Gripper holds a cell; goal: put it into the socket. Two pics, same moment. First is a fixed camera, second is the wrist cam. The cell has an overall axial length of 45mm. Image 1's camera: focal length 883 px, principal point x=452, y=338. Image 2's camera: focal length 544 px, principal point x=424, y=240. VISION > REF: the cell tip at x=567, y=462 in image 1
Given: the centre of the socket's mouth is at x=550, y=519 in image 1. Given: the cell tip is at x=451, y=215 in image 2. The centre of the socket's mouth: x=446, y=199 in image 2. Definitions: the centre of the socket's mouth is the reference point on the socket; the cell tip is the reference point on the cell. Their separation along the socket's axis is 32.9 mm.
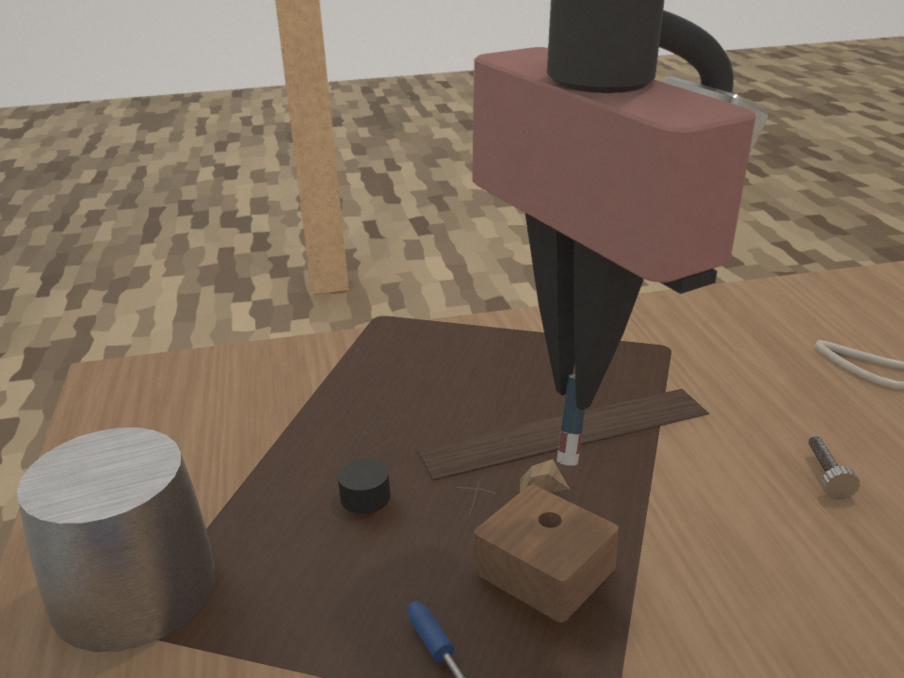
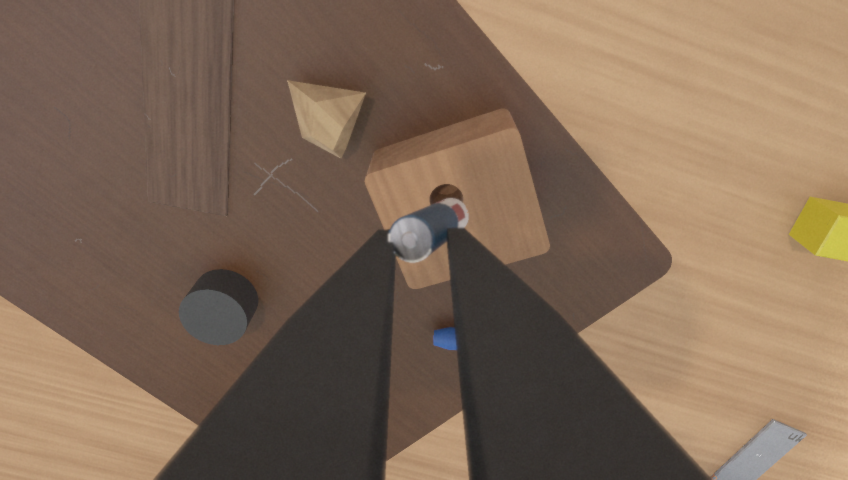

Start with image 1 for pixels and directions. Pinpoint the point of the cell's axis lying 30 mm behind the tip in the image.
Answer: x=575, y=404
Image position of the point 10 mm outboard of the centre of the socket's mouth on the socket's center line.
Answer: x=550, y=504
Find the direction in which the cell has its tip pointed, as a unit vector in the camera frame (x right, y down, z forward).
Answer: [-0.11, 0.98, 0.14]
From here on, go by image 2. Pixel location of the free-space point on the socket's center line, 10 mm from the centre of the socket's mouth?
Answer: x=446, y=211
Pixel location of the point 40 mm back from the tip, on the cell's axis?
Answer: x=415, y=236
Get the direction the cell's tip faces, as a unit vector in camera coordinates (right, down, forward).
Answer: [0.25, -0.16, 0.96]
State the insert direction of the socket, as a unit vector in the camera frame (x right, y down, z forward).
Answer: [0.02, -0.46, 0.89]
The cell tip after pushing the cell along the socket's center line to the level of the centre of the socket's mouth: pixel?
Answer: x=449, y=175
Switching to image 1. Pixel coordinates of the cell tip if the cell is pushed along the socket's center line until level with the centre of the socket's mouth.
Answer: x=565, y=514
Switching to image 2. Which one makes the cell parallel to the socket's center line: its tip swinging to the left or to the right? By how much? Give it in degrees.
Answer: left, 12.1°
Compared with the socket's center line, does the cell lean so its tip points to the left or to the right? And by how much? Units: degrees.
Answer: right, 12.1°
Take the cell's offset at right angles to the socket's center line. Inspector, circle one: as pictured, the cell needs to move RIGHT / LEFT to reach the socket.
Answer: Left
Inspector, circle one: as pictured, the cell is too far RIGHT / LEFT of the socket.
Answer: Right
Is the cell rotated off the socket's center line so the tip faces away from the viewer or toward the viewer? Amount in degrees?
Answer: away, 18.7°
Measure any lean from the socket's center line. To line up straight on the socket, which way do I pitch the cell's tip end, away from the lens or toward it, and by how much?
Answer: Toward the lens, 18.7°
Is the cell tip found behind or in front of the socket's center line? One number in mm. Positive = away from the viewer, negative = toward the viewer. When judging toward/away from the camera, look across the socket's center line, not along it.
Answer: -9
